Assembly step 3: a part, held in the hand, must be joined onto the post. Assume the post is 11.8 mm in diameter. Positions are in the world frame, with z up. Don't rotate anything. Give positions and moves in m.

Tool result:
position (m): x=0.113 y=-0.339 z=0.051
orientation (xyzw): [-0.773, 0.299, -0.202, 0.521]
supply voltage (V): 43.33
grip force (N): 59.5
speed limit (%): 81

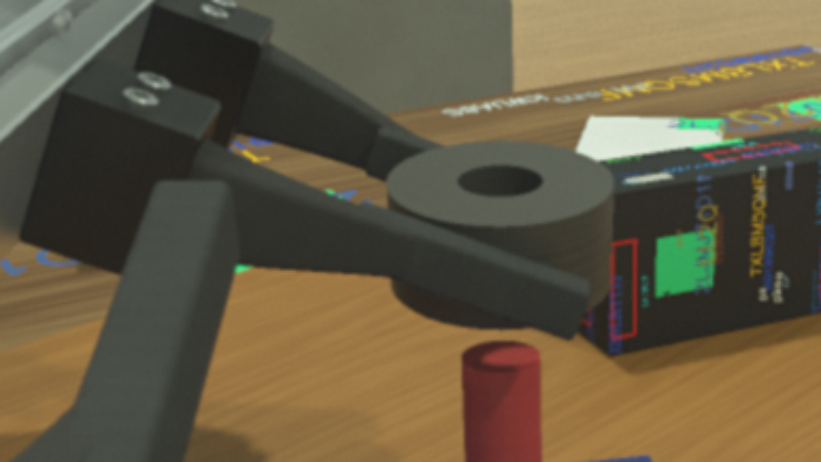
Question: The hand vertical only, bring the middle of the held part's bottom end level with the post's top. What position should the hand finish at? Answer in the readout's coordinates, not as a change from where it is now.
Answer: x=0.113 y=-0.339 z=0.041

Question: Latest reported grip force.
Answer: 59.5 N
